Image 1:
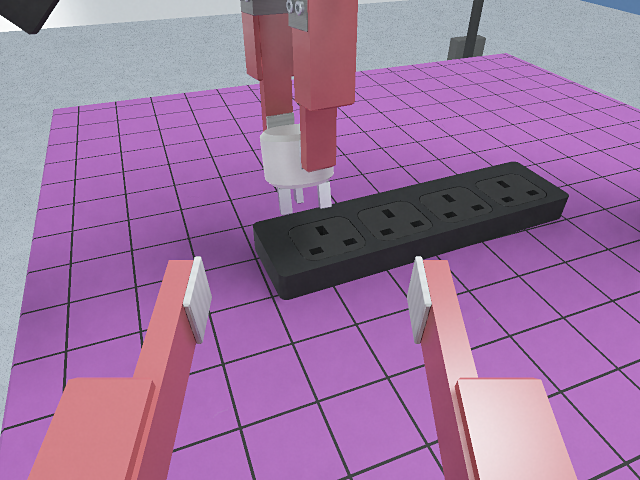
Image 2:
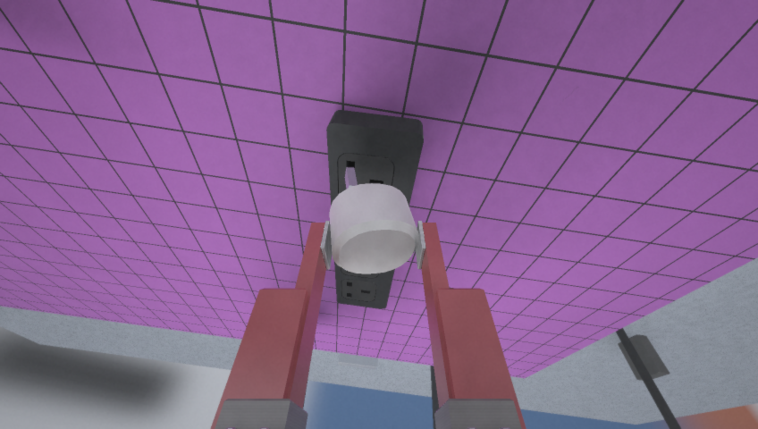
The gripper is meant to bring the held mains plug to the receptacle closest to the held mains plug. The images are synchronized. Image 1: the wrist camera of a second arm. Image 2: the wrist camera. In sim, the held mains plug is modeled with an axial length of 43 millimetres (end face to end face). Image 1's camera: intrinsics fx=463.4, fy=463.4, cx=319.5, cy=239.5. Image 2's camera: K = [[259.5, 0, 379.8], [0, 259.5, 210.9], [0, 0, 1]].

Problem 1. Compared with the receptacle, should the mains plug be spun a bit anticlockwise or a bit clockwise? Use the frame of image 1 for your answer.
anticlockwise
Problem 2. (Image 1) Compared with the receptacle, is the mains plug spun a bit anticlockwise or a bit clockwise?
clockwise
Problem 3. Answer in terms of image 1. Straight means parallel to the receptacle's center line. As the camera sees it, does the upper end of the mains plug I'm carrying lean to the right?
No
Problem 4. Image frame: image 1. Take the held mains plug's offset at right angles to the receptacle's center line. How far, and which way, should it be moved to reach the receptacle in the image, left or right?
14.6 mm right
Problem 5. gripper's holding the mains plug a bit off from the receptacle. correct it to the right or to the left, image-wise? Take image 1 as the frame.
to the right
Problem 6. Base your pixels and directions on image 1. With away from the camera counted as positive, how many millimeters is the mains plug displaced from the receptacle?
-3.9 mm
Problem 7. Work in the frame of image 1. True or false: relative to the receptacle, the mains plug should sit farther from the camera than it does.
True
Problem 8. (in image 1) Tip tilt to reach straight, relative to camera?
15° away from the camera.
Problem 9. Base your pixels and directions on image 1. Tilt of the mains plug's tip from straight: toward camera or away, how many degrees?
Toward, 15°
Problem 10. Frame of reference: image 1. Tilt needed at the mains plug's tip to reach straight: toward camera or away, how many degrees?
Away, 15°
